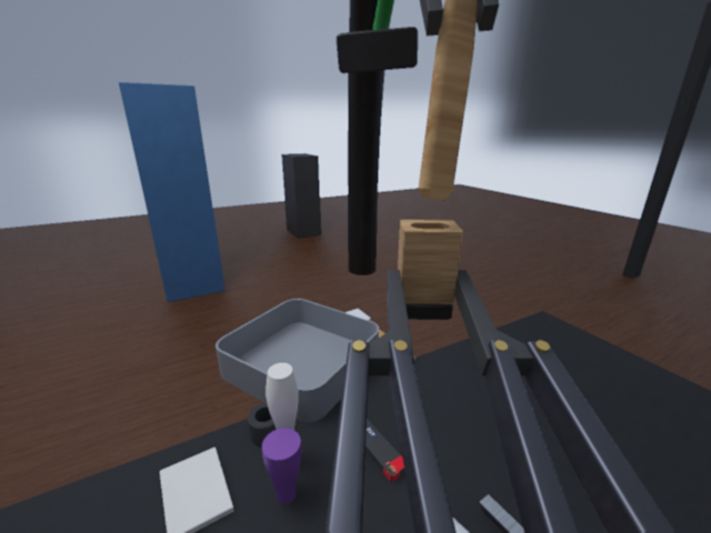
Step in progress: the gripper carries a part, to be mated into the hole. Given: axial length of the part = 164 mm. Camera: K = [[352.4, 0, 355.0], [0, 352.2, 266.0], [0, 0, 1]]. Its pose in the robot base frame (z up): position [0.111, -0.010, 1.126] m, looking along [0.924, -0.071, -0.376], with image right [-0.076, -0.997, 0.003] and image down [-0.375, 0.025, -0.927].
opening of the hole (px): [430, 225]
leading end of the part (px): [434, 199]
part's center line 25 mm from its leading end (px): [442, 141]
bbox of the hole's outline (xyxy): [410, 222, 449, 229]
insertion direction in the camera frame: [0.00, 0.92, 0.39]
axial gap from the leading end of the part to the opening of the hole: 12.3 mm
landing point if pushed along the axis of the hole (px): [431, 225]

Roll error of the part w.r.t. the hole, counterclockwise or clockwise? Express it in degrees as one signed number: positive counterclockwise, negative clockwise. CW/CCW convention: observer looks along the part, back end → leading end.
+20

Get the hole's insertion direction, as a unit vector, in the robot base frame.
[0.02, 0.00, -1.00]

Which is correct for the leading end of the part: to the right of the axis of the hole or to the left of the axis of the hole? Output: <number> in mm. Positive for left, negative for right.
-0.8

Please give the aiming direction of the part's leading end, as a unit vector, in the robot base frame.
[-0.19, 0.11, -0.98]

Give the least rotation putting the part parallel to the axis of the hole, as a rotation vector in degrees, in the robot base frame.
[-6, -12, 0]

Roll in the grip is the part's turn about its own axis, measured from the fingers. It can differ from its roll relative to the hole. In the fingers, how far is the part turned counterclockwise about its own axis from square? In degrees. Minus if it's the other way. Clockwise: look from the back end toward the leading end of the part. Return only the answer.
+24

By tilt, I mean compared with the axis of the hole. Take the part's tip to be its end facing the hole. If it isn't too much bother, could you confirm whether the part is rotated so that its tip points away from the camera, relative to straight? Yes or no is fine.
No

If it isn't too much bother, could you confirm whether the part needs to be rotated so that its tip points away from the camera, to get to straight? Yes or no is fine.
Yes

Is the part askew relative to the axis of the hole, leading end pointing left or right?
left
